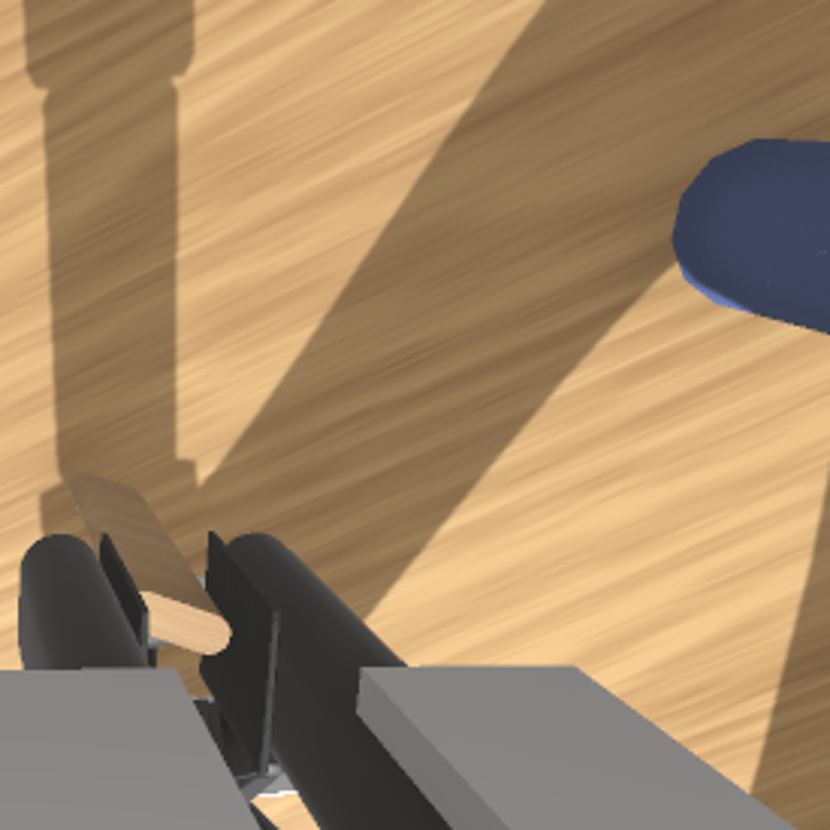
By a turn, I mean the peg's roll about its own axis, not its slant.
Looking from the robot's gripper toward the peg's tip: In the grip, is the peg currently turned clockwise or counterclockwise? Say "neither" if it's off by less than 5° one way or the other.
Clockwise
